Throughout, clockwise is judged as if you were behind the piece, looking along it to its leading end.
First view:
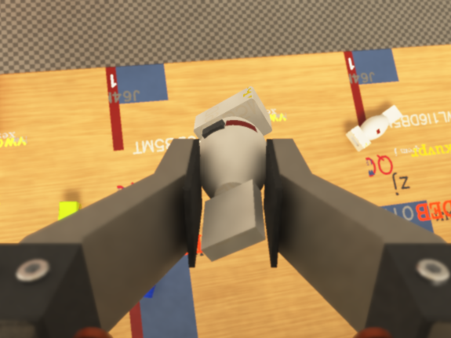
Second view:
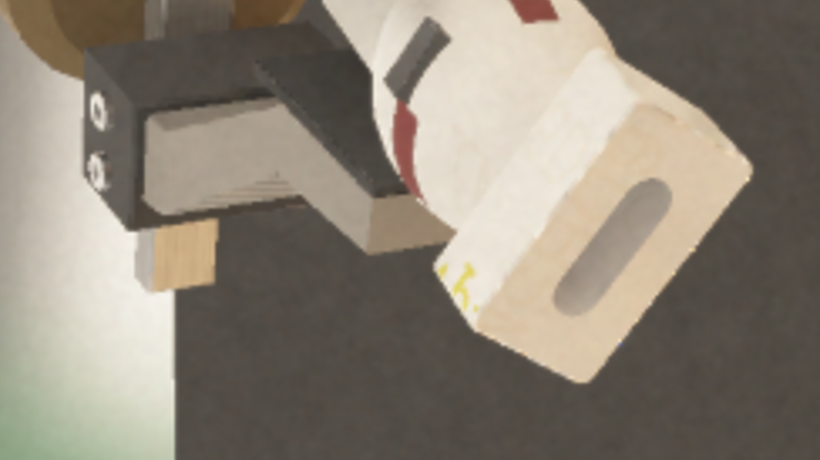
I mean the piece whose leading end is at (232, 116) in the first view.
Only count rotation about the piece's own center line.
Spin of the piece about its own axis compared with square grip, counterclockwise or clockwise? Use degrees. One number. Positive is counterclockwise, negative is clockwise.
31
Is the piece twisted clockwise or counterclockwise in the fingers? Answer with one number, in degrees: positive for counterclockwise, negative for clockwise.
31
